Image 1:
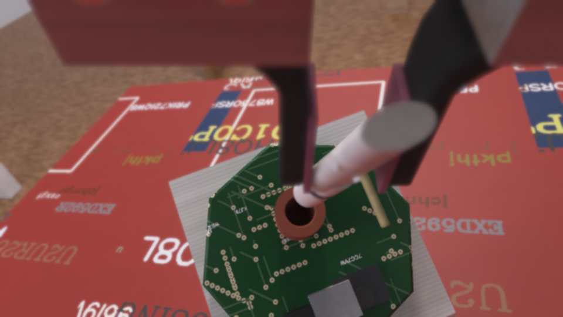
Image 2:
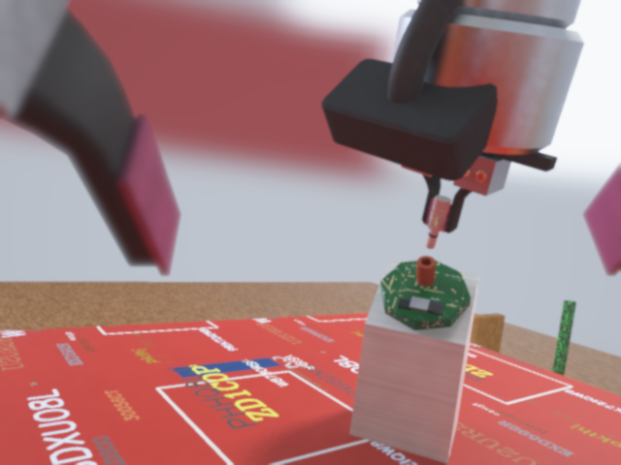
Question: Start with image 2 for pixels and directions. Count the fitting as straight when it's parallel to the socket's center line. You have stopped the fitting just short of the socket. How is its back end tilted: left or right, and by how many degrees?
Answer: Right, 9°
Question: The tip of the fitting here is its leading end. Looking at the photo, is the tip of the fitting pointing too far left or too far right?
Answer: It's pointing too far left.
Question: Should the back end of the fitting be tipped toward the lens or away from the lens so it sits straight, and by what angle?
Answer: Away from the lens, 4°
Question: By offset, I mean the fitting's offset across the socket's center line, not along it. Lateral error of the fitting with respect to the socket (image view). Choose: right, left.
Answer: Right
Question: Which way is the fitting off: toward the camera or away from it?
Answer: Away from the camera, 1 mm.
